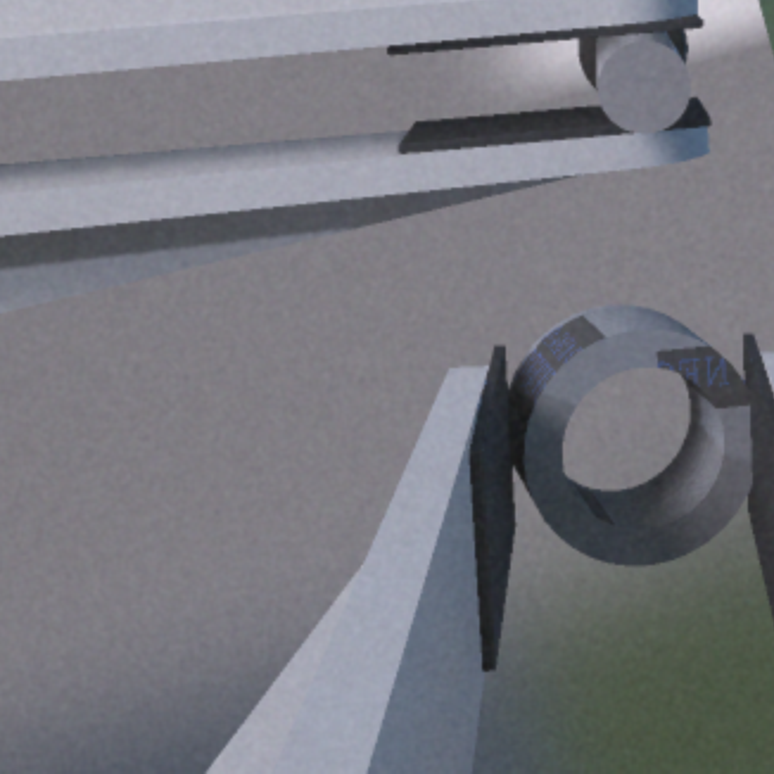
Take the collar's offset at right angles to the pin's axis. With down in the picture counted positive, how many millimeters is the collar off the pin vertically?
33.3 mm
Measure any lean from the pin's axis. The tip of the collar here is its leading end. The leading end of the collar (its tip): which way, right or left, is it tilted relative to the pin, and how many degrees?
Left, 11°
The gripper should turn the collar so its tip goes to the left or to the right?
So the tip goes to the right.
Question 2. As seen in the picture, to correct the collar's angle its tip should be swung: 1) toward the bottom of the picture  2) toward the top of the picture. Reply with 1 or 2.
2
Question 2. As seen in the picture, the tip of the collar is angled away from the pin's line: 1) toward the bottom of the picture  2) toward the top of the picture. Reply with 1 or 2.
1
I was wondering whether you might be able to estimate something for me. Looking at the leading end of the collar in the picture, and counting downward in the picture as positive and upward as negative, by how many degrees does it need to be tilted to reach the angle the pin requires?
-2°
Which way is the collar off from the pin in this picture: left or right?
left
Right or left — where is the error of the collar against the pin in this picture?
Left
